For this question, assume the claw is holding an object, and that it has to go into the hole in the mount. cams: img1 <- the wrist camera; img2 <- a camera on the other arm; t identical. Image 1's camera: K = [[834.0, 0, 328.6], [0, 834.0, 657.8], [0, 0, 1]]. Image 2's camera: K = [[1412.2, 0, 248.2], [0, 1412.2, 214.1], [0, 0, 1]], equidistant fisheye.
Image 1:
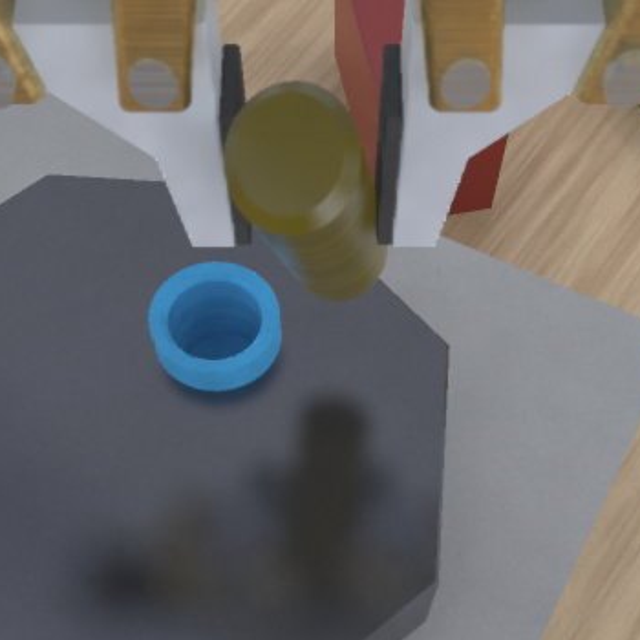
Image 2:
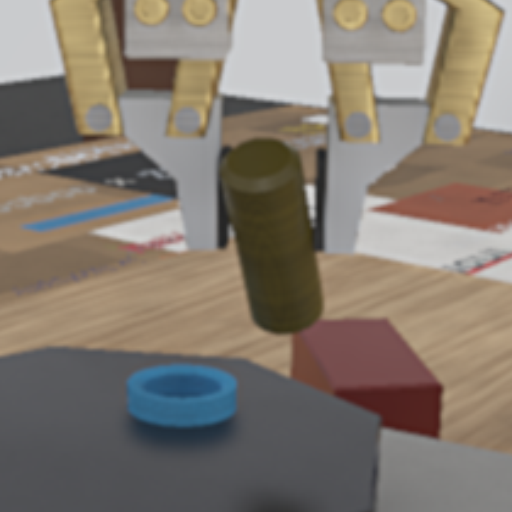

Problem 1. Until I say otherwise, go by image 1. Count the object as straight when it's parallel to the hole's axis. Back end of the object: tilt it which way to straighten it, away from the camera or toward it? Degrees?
Away from the camera, 28°
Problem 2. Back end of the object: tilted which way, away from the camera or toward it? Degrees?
Toward the camera, 28°
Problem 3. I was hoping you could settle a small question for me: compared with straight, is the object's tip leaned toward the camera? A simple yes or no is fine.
No
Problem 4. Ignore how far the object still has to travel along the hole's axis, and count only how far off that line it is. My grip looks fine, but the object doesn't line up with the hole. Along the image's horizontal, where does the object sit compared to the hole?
To the right of it.
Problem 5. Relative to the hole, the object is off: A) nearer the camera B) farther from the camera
A
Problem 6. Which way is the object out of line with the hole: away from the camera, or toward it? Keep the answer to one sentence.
It is out of line toward the camera.
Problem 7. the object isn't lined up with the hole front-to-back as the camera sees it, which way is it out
forward, toward the camera
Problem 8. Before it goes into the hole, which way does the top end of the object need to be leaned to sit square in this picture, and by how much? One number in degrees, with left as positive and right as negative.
-11°
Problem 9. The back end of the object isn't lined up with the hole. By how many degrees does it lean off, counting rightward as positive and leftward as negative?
-11°
